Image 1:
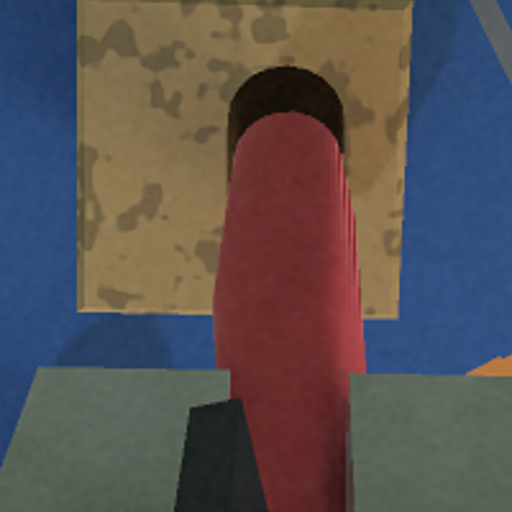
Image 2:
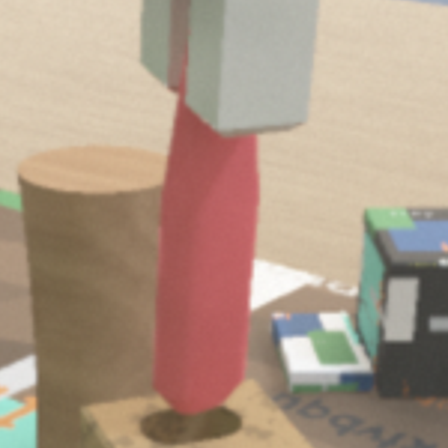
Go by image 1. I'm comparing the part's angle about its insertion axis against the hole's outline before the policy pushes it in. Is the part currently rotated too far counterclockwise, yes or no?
Yes.
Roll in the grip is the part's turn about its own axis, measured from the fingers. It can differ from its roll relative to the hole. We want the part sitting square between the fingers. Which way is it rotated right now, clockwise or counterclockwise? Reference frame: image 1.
Right now it's rotated counterclockwise, by 14°.
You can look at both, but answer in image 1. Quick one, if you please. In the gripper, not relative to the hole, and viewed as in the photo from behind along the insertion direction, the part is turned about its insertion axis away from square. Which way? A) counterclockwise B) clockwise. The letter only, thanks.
A
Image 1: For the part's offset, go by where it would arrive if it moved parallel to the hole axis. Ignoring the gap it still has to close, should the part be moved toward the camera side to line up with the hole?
Yes
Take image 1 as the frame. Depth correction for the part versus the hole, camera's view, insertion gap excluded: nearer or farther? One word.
nearer
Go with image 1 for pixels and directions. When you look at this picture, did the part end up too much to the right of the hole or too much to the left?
right
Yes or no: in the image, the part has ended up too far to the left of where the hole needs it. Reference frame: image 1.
No
